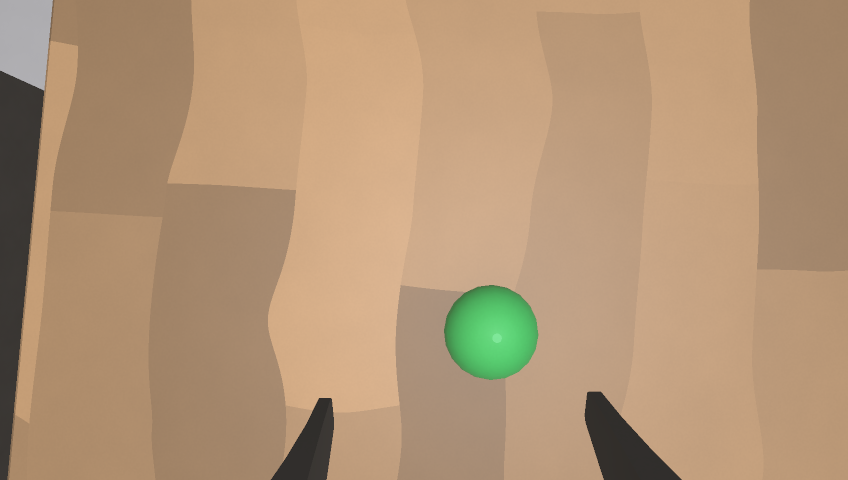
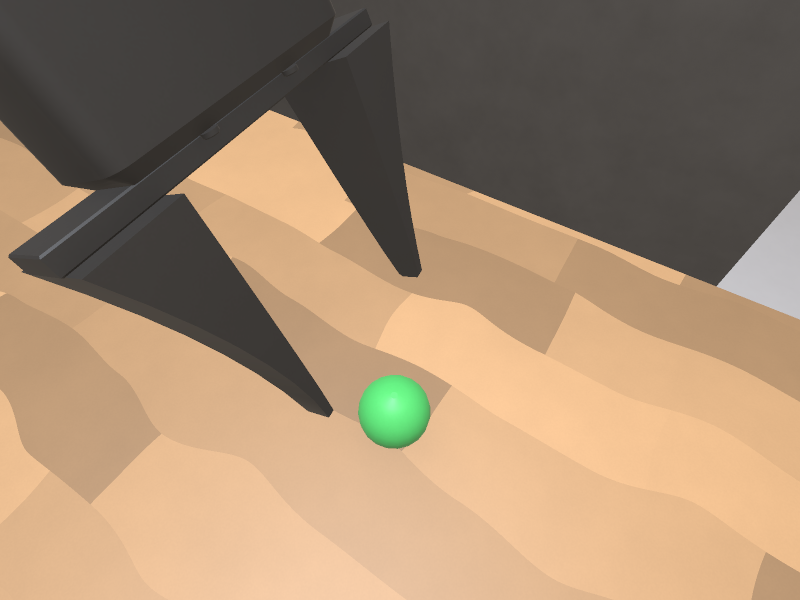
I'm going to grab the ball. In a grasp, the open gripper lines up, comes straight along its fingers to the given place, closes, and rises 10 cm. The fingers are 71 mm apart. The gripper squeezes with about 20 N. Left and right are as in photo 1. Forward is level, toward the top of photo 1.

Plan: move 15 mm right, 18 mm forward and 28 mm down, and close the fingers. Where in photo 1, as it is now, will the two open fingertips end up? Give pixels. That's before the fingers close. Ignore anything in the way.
[391, 334] and [605, 329]

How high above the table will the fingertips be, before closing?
18 mm

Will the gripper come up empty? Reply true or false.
false
